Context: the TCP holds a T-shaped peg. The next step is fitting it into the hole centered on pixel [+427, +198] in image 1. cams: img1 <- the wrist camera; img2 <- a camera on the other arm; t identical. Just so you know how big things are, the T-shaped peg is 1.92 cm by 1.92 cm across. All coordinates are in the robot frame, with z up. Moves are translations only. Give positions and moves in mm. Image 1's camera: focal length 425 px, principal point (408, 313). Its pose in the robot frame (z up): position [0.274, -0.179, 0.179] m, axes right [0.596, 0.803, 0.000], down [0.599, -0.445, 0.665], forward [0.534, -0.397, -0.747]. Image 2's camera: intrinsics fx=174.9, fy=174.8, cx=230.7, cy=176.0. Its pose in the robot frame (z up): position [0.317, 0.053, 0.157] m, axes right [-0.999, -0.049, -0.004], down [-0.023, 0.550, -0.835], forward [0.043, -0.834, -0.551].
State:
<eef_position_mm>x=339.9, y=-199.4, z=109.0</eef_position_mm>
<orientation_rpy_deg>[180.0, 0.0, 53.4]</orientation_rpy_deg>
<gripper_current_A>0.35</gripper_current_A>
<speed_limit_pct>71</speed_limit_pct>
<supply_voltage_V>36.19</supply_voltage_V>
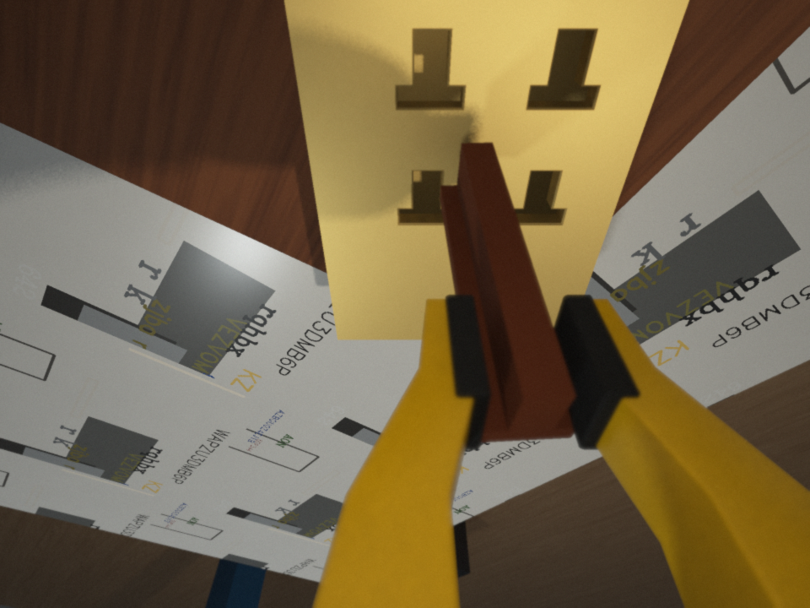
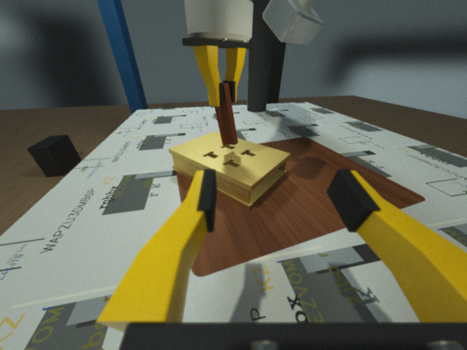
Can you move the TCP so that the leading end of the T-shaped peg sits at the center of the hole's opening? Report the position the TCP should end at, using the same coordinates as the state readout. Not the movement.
x=345.0, y=-219.5, z=94.9
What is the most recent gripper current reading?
0.35 A
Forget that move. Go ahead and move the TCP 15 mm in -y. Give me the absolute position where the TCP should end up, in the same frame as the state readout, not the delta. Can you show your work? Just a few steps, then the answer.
Now at x=339.9, y=-199.4, z=109.0
Move by x=0.0, y=-15.0, z=0.0
x: 339.9 + 0.0 = 339.9
y: -199.4 - 15.0 = -214.4
z: 109.0 + 0.0 = 109.0
Final answer: x=339.9, y=-214.4, z=109.0
